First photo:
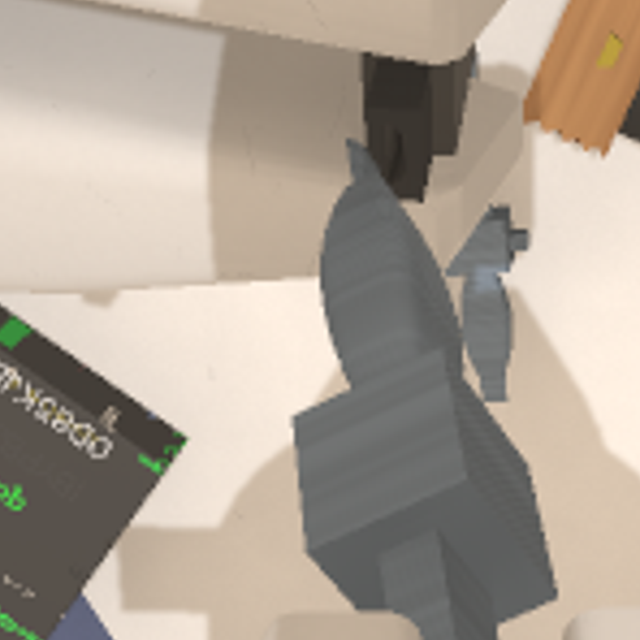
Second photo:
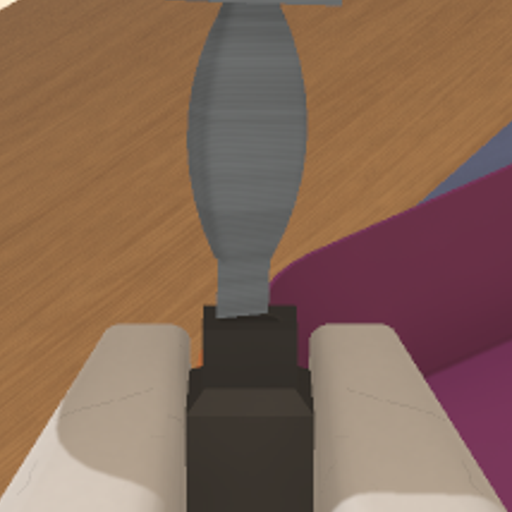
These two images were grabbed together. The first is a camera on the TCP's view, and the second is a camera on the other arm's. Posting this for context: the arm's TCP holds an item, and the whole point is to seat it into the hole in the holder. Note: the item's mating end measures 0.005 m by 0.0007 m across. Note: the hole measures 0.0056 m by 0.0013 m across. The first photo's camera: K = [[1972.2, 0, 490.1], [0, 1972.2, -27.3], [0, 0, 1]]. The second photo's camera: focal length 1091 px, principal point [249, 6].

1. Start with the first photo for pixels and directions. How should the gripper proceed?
Swing the item's tail end 15 deg to the left, pivoting on its tip. Twist it 25 deg clockwise, as seen from its tail end. Shift the item 2.0 mm to the right. Then guide it straight in.
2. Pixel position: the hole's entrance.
[394, 155]
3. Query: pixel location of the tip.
[365, 157]
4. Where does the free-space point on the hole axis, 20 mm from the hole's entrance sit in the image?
[350, 345]
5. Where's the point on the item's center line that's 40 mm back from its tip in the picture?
[441, 612]
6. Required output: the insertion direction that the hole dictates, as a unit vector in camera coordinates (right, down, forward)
[0.10, -0.53, 0.84]
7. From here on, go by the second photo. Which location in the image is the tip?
[240, 314]
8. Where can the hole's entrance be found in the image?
[249, 317]
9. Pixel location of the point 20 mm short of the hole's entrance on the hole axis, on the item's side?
[249, 106]
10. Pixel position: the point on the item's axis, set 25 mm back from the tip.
[250, 28]
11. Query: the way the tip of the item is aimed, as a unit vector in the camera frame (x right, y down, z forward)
[-0.03, 1.00, 0.01]
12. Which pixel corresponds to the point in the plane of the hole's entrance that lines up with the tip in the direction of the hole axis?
[240, 328]
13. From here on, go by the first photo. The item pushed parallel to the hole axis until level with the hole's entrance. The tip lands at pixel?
[368, 145]
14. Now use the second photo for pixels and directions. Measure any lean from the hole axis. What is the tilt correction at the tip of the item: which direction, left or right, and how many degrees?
Right, 2°
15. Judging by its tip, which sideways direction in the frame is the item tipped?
Left
